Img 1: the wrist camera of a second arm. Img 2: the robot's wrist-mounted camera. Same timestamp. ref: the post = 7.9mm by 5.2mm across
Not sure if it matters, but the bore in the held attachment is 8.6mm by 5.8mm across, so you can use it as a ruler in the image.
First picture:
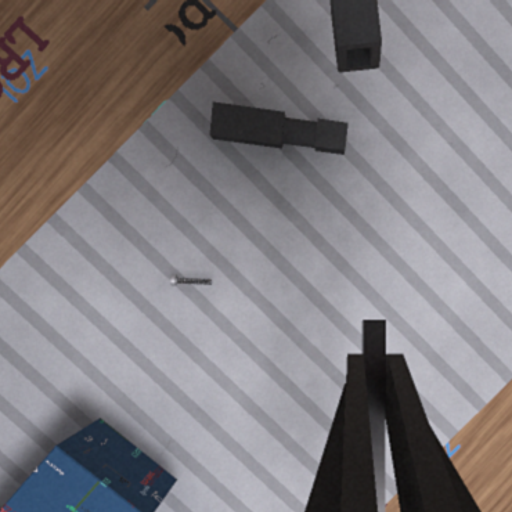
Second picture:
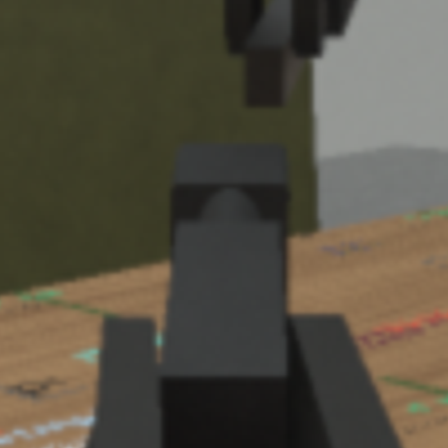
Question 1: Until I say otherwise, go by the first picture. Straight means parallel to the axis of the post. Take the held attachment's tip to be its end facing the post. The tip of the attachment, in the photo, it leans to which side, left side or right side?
right

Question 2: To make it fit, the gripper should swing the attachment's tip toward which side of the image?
Left

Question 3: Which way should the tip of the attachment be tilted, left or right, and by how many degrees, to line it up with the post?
Left, 7 degrees

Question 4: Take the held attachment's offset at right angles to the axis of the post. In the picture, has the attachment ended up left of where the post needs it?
Yes

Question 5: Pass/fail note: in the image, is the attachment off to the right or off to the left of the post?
Off to the left
